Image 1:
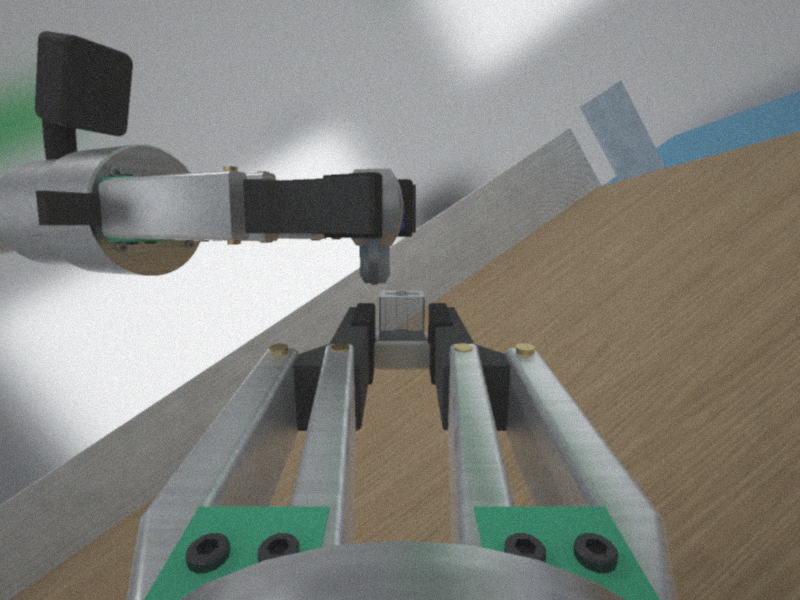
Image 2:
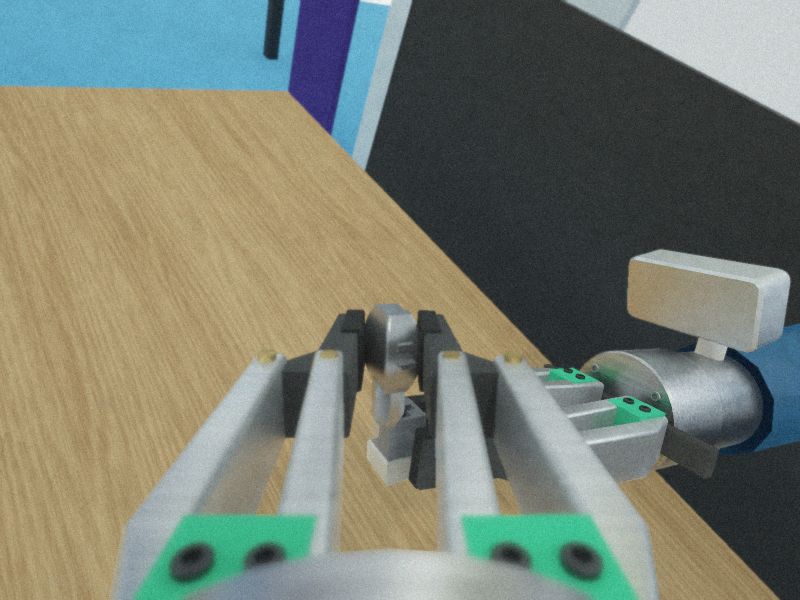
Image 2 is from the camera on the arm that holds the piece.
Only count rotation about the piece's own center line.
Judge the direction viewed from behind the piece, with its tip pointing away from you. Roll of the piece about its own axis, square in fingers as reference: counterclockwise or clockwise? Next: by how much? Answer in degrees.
counterclockwise, 23.9°
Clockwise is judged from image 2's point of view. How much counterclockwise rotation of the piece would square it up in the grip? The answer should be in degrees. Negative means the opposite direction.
-23.9
